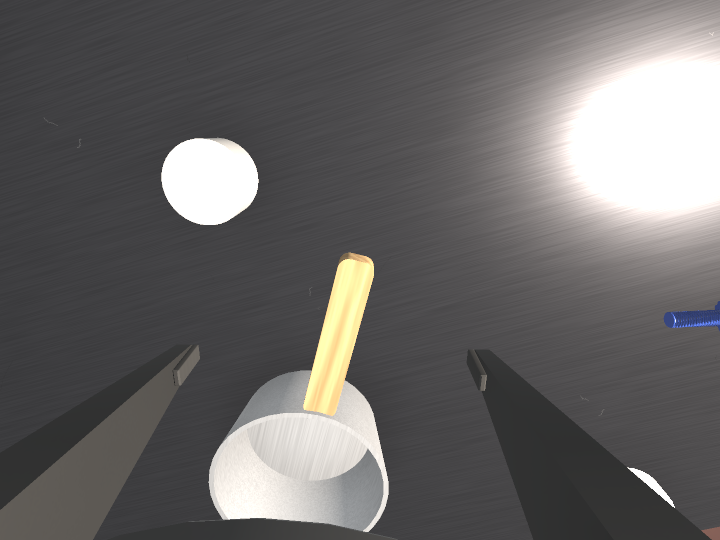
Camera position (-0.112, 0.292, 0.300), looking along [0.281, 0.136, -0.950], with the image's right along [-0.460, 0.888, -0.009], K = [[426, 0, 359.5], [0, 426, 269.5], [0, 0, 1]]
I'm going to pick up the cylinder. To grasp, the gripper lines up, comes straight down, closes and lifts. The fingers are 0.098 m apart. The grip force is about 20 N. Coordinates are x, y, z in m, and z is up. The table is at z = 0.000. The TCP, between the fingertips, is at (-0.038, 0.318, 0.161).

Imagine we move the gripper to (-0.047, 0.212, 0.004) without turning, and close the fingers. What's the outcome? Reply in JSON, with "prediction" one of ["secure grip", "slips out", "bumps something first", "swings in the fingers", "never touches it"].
{"prediction": "secure grip"}
